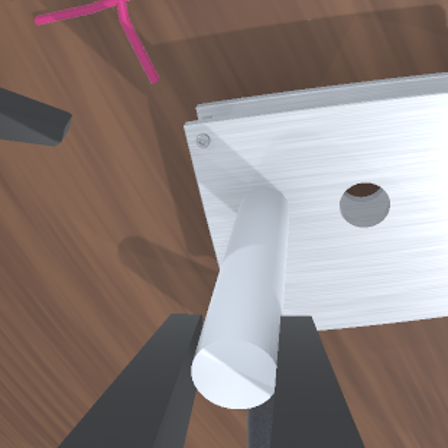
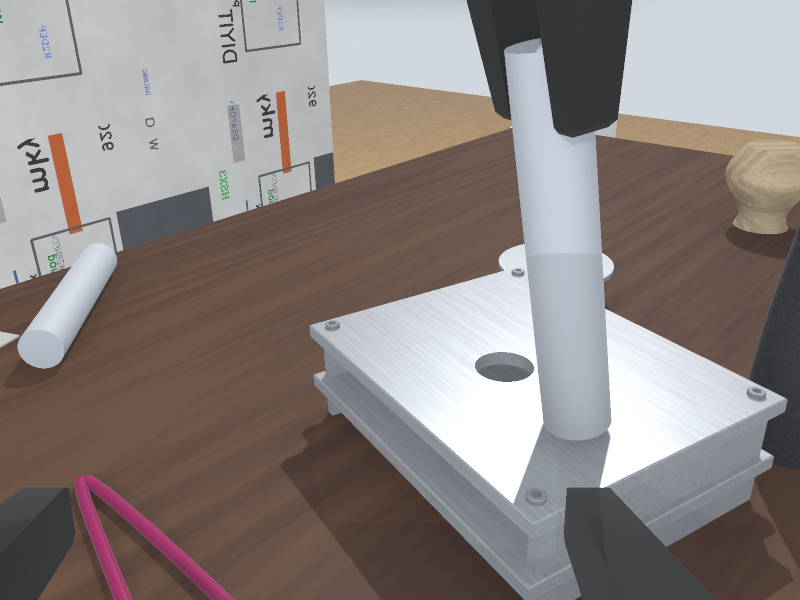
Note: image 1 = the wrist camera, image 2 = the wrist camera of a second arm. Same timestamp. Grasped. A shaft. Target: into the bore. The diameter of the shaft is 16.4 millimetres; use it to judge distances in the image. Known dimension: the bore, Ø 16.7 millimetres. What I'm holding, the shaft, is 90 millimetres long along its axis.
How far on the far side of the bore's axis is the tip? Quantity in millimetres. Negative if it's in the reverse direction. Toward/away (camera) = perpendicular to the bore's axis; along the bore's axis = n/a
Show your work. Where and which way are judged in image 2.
Image 2: tip at (576, 419), bore at (504, 366)
Image 1: tip at (264, 210), bore at (364, 205)
Let g be the gap along the axis, d the offset away from image 2's camera, and s the offset to the right in image 2
s ≈ 19.8 mm
In image 2 it looks -12.0 mm out along the axis: 0.86 g + 0.5 d - 0.03 s = -12.0
In image 1 it looks -32.7 mm across the axis (right is positive): 0.73 d - 0.68 s = -32.7
Solving: g = 2.1 mm, d = -26.4 mm
Answer: -26.4
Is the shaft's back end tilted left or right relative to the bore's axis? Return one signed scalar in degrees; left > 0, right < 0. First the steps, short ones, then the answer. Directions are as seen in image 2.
Tip at (576, 419)
50 mm back along its center line: (561, 233)
If it were straight, that would be at (595, 228)
The difference has a component of 33.8 px left
At about 4.7 px/mm, that's 33.8 / 4.7 = 7.2 mm
Its back end leans asin(7.2 / 50) = 8° that way, so its tip points right
Answer: 8
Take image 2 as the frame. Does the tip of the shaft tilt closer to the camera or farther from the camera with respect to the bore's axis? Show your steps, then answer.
If it were straight, the shaft would be seen about 56° from end-on
It's seen about 53° from end-on
Its back end leans 56 - 53 = 3° closer to the camera, so its tip points farther from the camera
Answer: Farther
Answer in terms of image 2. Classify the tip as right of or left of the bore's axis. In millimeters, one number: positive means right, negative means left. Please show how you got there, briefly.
Tip at (576, 419), bore at (504, 366)
Gap along the axis ≈ 2.0 mm
Pushed straight in, it lands at (576, 426)
Its miss has a component of 75.7 px right
Scale that way ≈ 3.82 px/mm
Offset = 75.7 / 3.82 = 19.8 mm
Answer: 19.8
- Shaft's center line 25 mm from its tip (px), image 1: (258, 240)
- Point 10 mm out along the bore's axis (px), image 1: (366, 220)
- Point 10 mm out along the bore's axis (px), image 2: (505, 335)
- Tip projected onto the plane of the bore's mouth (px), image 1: (265, 207)
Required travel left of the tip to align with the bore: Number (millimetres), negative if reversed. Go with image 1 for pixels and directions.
-32.8
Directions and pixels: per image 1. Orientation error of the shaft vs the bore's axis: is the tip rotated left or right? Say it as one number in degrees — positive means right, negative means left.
-2
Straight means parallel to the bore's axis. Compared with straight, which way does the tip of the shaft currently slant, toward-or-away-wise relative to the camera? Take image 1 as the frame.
Away from the camera
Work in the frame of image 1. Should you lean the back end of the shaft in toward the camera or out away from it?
away
